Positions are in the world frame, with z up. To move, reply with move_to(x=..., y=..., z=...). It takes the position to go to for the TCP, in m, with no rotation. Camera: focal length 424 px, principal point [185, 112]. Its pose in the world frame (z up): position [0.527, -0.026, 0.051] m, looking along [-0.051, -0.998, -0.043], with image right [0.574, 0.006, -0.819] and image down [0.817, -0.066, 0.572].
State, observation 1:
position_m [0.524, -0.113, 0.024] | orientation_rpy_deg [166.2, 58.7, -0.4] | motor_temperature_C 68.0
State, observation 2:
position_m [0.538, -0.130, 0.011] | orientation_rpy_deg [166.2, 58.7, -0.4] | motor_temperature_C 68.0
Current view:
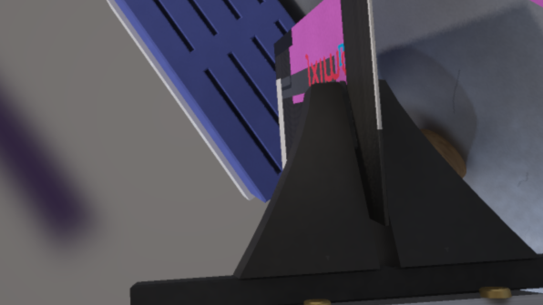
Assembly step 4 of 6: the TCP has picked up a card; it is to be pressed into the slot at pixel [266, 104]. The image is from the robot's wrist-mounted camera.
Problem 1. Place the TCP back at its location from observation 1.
move_to(x=0.524, y=-0.113, z=0.024)
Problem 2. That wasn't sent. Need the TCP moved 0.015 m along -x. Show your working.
Now at [0.538, -0.130, 0.011]
Move by [-0.015, 0.000, 0.000]
x: 0.538 - 0.015 = 0.523
y: -0.130 + 0.000 = -0.130
z: 0.011 + 0.000 = 0.011
Final answer: move_to(x=0.523, y=-0.130, z=0.011)
